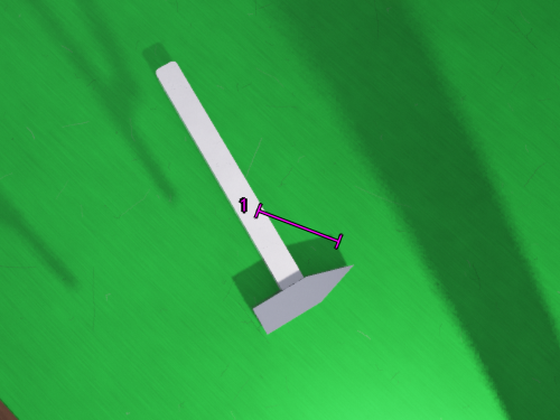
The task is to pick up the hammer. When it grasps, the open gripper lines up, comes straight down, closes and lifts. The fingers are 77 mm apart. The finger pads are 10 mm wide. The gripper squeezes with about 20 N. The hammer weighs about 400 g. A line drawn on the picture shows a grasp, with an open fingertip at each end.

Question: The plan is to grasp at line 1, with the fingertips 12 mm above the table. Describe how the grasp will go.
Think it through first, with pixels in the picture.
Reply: Open fingertips: (258, 210) and (338, 241)
Way in: a finger hits the hammer at (253, 202).
Answer: A finger hits the hammer on the way in.
